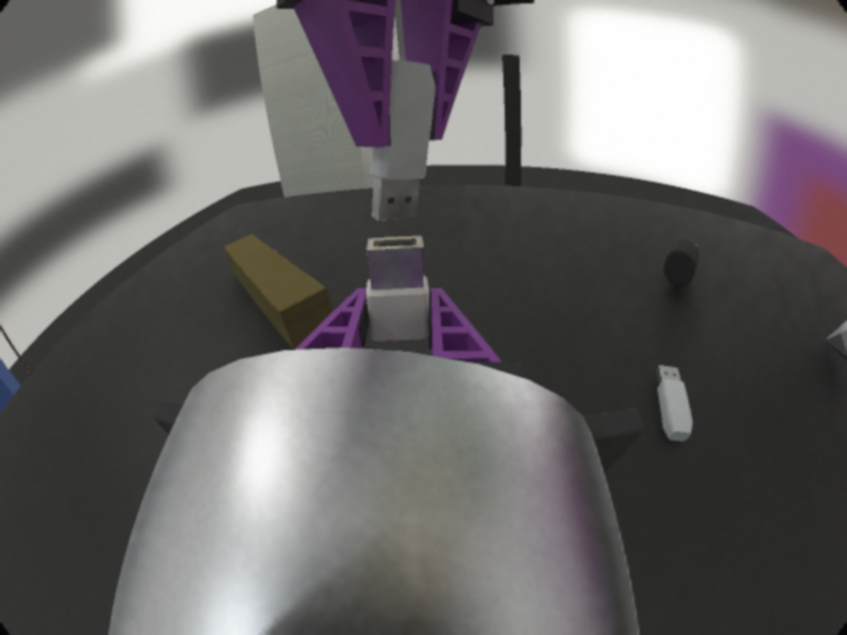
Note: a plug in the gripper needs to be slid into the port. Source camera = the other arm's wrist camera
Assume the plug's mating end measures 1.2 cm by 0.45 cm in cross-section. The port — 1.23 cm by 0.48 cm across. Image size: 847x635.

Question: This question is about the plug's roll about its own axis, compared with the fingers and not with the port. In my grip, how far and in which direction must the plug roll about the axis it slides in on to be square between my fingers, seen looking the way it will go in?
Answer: 17° counterclockwise
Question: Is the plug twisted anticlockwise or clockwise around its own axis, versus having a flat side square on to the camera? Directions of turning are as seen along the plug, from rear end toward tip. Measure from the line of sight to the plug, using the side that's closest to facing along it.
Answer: Anticlockwise
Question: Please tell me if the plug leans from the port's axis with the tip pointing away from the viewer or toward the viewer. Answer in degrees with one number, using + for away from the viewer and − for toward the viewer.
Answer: 0
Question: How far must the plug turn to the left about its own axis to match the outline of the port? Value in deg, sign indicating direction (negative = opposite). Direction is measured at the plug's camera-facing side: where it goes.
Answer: 27
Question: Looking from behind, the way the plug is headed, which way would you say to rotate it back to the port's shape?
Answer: Clockwise.
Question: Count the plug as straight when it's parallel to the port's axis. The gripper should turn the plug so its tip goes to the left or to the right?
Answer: So the tip goes to the right.
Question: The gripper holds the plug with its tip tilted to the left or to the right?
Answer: The tip is tilted to the left.
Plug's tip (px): [394, 217]
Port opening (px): [395, 242]
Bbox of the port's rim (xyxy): [372, 238, 417, 247]
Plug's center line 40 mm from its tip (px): [407, 73]
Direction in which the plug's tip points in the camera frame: [-0.10, 0.81, 0.58]
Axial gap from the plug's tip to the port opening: 7 mm
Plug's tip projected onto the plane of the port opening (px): [395, 238]
